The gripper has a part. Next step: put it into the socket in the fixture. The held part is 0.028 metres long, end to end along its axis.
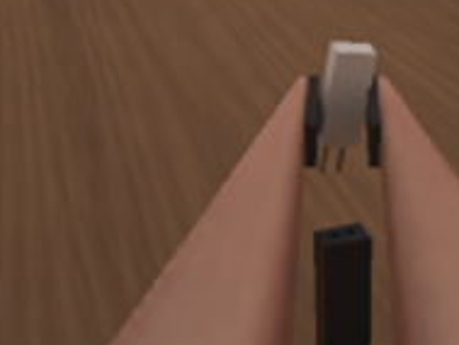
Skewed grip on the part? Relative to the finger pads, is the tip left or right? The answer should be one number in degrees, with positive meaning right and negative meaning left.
-10
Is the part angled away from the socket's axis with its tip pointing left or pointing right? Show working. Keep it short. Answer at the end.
Tip at [329, 171]
20 mm back along its center line: [346, 83]
If it were straight, that would be at [328, 81]
The difference has a component of 18.3 px right
At about 5.19 px/mm, that's 18.3 / 5.19 = 3.5 mm
Its upper end leans asin(3.5 / 20) = 10° that way, so its tip points left
Final answer: Left
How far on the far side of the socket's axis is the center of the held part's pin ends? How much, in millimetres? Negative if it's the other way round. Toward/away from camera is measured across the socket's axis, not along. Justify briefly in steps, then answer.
Tip at [329, 171], socket at [342, 233]
Gap along the axis ≈ 10.0 mm
Pushed straight in, it lands at [330, 213]
Its miss has a component of 20.6 px to the far side
Scale that way ≈ 2.62 px/mm
Offset = 20.6 / 2.62 = 7.9 mm
Final answer: 7.9
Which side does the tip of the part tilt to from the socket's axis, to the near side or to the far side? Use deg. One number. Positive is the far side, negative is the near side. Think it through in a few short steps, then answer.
If it were straight, the part would be seen about 61° from end-on
It's seen about 60° from end-on
Its upper end leans 61 - 60 = 1° to the near side, so its tip points to the far side
Final answer: 1
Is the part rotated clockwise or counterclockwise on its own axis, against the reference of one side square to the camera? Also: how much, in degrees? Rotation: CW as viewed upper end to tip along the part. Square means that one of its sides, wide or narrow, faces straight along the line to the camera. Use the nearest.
Can't tell exactly from this view: probably between 9° clockwise and 34° counterclockwise. A closer look or another angle would help.
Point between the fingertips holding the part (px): [342, 94]
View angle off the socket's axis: 57°
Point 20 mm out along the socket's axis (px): [342, 145]
